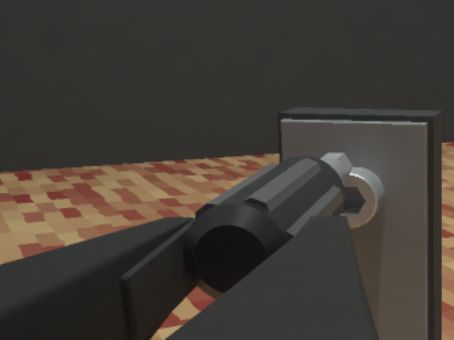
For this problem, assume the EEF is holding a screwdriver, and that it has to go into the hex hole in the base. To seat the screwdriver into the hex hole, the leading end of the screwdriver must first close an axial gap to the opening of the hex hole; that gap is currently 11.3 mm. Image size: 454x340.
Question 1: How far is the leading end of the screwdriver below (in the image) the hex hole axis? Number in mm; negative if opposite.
-12.0

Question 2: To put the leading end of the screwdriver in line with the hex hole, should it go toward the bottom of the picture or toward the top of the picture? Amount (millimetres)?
Down, 12.0 mm

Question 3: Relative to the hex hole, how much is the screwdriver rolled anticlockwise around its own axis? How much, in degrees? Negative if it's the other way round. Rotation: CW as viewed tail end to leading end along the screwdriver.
1

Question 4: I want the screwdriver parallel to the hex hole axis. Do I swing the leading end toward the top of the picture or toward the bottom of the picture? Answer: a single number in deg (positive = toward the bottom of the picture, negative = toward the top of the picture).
2

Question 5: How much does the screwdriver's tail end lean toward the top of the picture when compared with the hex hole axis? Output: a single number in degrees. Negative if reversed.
-2

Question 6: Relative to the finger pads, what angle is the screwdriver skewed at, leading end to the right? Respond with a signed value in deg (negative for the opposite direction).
0
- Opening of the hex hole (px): [349, 201]
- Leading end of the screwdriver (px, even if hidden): [337, 166]
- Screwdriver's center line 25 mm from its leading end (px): [315, 185]
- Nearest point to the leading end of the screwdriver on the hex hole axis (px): [339, 208]
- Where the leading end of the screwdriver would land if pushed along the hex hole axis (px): [347, 160]
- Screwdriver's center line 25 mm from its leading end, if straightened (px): [311, 182]
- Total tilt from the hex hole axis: 3°
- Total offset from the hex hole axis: 12.0 mm
